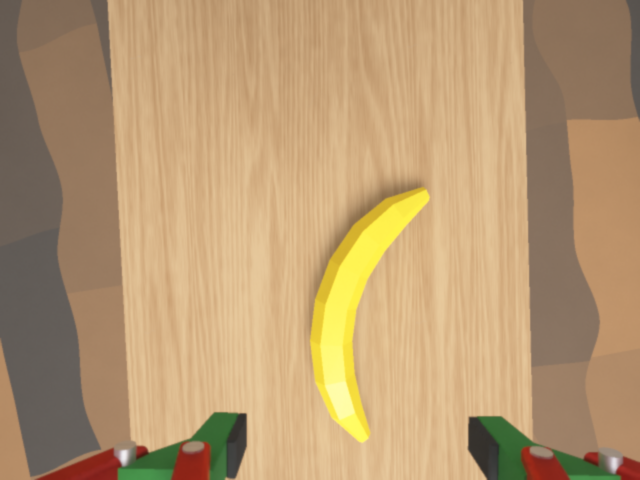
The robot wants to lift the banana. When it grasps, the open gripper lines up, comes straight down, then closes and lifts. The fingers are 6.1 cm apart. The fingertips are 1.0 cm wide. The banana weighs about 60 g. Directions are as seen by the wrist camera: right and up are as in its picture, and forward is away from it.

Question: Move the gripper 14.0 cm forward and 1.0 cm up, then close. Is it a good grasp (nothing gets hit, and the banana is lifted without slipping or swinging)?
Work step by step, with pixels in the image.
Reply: Open fingertips: (286, 311) and (388, 312)
Their height above the table: 2.7 cm
Way in: clear.
Between the pads: nothing. They close 0.3 cm short of it.
Answer: No.

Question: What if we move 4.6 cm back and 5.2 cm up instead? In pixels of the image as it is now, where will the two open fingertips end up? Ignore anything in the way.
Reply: (202, 243) and (559, 247)

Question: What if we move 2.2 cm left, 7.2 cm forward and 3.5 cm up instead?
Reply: (225, 279) and (362, 281)

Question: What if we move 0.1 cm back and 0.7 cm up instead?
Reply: (246, 406) and (469, 409)

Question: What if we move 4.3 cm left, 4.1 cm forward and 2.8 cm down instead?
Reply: (150, 457) and (314, 460)

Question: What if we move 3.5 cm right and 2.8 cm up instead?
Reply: (372, 330) and (593, 332)

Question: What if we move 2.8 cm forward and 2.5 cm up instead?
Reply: (261, 319) and (439, 321)
